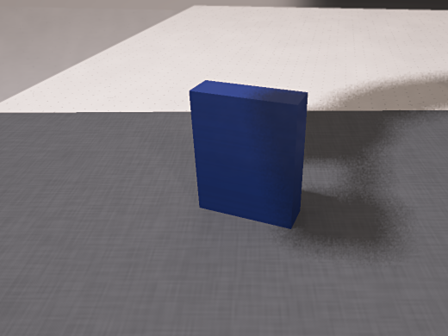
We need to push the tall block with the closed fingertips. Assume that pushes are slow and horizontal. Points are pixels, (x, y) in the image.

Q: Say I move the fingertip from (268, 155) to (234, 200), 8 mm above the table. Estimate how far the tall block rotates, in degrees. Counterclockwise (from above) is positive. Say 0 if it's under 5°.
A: 20
